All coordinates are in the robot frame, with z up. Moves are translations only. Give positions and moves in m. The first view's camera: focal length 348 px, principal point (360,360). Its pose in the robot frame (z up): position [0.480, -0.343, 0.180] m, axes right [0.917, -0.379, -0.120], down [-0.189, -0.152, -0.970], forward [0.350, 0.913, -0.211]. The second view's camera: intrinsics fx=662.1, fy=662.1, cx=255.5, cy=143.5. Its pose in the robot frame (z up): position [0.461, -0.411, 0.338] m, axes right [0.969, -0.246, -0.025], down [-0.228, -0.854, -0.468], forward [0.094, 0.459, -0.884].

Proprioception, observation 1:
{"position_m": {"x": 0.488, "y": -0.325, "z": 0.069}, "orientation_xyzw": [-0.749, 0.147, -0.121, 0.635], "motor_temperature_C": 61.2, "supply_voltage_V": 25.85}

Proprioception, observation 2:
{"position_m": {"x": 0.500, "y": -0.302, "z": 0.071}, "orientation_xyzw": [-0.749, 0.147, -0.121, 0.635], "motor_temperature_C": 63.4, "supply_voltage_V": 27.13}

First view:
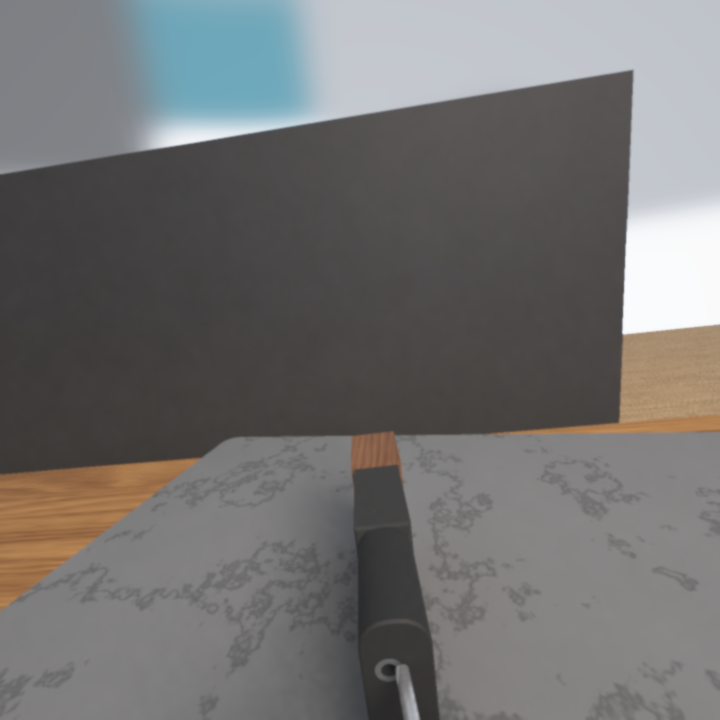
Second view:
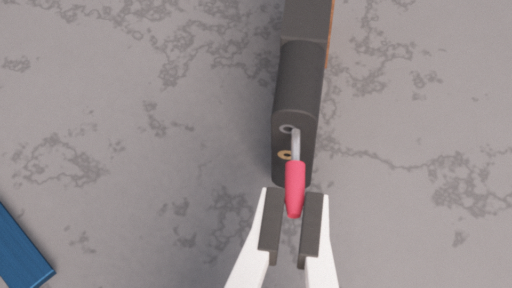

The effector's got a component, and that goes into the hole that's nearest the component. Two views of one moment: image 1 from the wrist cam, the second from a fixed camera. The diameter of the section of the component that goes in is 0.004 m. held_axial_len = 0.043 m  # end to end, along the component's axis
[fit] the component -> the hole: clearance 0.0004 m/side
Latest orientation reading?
[-0.749, 0.147, -0.121, 0.635]
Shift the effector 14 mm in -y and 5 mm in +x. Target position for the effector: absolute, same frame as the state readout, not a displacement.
{"x": 0.505, "y": -0.316, "z": 0.071}
